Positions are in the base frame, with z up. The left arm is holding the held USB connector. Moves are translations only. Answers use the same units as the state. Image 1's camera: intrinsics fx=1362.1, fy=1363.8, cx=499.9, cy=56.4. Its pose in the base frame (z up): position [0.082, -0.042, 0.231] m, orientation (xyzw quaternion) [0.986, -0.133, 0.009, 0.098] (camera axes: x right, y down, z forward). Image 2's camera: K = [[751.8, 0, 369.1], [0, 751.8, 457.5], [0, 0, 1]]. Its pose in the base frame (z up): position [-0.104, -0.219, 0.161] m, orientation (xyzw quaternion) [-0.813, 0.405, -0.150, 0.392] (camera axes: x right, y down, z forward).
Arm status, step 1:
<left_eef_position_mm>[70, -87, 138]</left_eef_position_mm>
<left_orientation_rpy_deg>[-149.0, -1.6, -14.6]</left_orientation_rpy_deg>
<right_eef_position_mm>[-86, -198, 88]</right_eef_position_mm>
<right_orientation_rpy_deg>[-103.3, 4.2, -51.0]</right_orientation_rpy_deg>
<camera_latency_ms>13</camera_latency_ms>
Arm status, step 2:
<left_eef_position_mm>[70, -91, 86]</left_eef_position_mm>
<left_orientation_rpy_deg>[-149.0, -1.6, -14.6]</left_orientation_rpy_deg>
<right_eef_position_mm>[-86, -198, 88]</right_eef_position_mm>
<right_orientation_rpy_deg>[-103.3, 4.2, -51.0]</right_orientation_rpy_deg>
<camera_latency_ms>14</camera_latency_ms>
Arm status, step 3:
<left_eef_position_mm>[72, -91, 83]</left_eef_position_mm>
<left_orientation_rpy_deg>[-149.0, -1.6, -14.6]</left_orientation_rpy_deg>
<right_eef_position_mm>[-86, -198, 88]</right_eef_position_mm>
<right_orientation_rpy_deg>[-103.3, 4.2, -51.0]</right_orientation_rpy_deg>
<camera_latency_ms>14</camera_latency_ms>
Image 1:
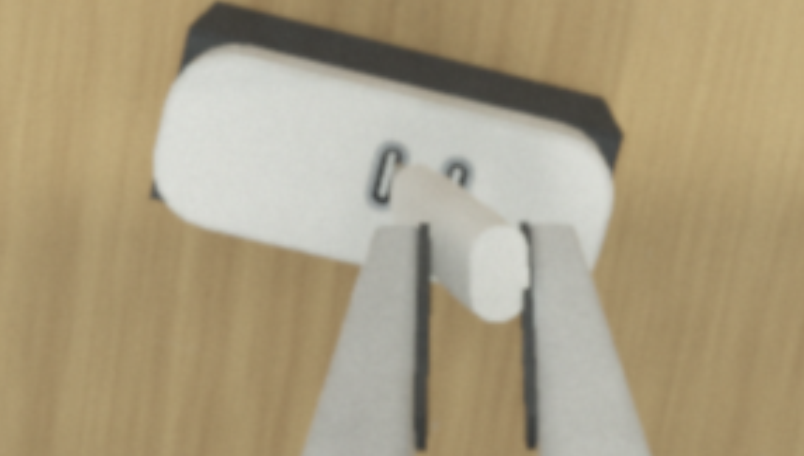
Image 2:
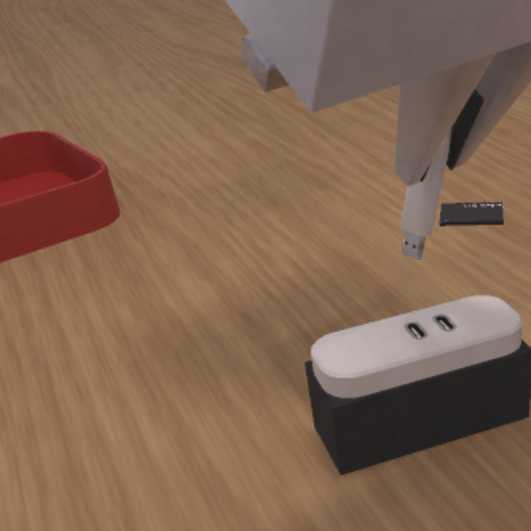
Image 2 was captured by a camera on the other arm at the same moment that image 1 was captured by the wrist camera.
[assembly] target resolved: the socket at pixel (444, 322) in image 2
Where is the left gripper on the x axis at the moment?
72 mm
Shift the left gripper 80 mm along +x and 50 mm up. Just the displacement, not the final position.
[80, 0, 50]
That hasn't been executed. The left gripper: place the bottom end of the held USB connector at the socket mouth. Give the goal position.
[77, -99, 60]
